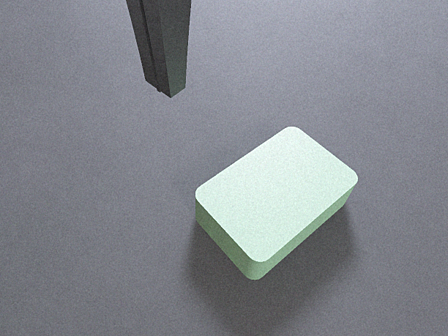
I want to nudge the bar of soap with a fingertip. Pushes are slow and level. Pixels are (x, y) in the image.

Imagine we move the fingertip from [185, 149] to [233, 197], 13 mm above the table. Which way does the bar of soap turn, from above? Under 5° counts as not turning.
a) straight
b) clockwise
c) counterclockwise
c
